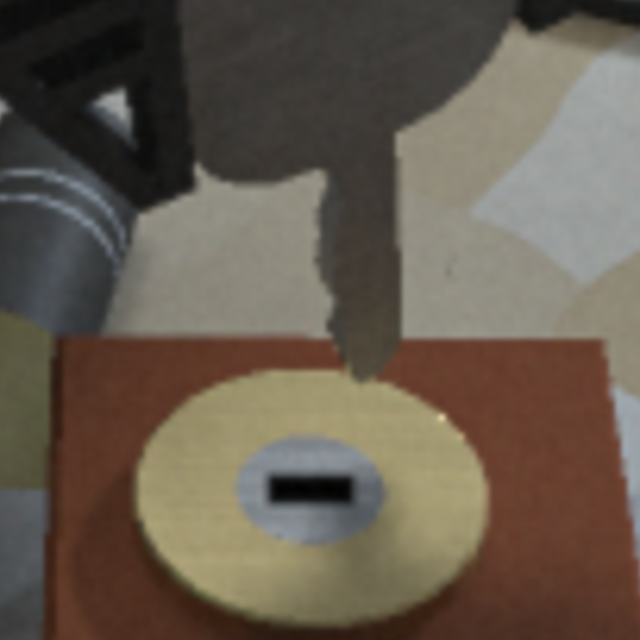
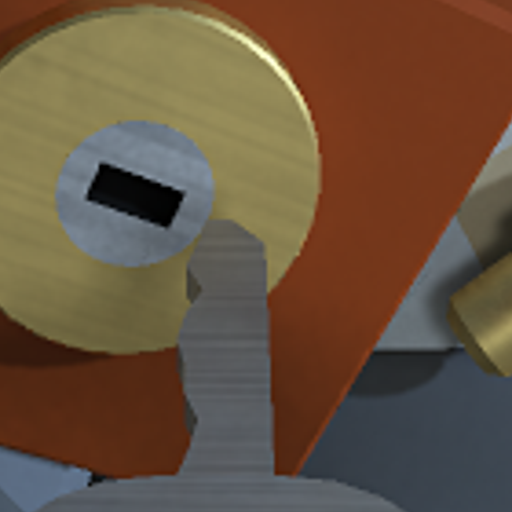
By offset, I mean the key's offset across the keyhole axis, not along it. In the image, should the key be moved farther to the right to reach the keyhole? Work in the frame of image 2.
No
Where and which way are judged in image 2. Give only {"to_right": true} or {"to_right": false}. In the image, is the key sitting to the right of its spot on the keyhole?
{"to_right": true}
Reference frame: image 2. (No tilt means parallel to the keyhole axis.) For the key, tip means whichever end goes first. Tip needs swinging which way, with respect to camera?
Away from the camera.
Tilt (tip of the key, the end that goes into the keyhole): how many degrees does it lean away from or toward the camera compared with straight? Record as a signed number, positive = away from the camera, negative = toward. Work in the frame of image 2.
-3°
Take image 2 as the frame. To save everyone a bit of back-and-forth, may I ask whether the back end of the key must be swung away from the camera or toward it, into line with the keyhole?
Toward
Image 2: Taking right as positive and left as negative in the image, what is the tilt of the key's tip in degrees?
10°
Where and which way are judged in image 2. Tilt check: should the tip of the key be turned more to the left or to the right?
left
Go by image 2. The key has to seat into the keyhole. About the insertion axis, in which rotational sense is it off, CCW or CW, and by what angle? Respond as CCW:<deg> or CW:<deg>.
CCW:26
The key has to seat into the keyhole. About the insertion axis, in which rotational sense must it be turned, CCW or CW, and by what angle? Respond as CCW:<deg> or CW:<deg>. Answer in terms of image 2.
CW:26
